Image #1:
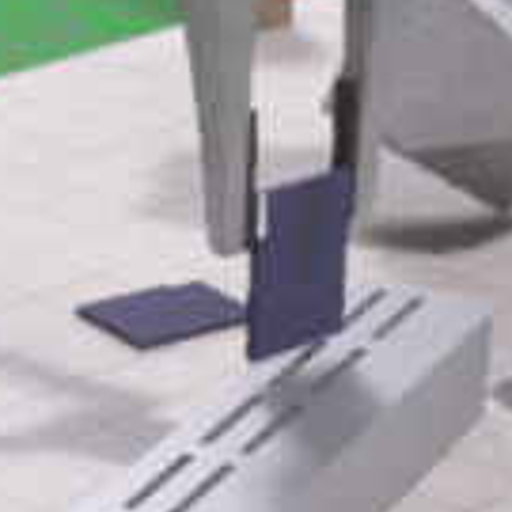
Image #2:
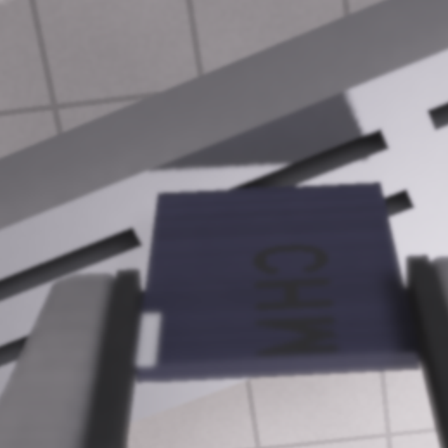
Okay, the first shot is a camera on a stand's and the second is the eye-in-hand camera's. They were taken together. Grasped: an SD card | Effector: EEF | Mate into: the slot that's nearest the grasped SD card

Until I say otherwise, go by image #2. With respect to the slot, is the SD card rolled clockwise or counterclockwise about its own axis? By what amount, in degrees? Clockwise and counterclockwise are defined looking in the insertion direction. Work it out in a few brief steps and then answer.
Across its leading end, its midline runs from (158, 200) to (380, 189)
Matched to the slot, that would run from (168, 234) to (373, 154)
So it's rolled about 21° clockwise
=> Clockwise, 21 degrees

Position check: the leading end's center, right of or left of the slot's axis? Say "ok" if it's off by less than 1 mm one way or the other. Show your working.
Leading end at (269, 195), slot at (281, 179)
Gap along the axis ≈ 3.5 mm
Pushed straight in, it lands at (268, 180)
Its miss has a component of 12.7 px left
Scale that way ≈ 9.06 px/mm
Offset = 12.7 / 9.06 = 1.4 mm
=> Left
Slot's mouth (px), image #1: (298, 362)
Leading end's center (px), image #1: (294, 347)
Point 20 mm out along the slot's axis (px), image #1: (303, 260)
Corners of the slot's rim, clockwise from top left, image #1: (265, 383), (318, 339), (330, 342), (278, 386)
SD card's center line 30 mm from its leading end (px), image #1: (301, 191)
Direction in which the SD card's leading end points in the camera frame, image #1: [-0.04, 0.84, 0.54]
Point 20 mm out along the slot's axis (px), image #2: (287, 272)
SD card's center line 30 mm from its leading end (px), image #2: (277, 354)
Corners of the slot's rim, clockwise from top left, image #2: (175, 209), (380, 128), (389, 148), (185, 228)
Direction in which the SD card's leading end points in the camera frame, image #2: [-0.02, -0.42, 0.91]
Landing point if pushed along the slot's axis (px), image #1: (293, 364)

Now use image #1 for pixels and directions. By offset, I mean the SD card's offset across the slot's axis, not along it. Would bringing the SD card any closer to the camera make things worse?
Yes

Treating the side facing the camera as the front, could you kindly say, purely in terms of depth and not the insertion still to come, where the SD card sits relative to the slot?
In front of it
